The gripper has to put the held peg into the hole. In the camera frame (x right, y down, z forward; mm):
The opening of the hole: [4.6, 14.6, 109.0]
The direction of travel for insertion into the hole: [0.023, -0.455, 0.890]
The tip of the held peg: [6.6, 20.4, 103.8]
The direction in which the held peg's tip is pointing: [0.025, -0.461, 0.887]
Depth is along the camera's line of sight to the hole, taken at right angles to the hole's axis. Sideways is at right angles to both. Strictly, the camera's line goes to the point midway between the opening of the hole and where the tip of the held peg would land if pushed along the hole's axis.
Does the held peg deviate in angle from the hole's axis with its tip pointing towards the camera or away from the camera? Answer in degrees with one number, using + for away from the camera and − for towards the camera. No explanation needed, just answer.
0
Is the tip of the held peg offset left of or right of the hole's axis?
right
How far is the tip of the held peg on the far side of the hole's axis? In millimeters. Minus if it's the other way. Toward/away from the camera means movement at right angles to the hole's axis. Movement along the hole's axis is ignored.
+2.9
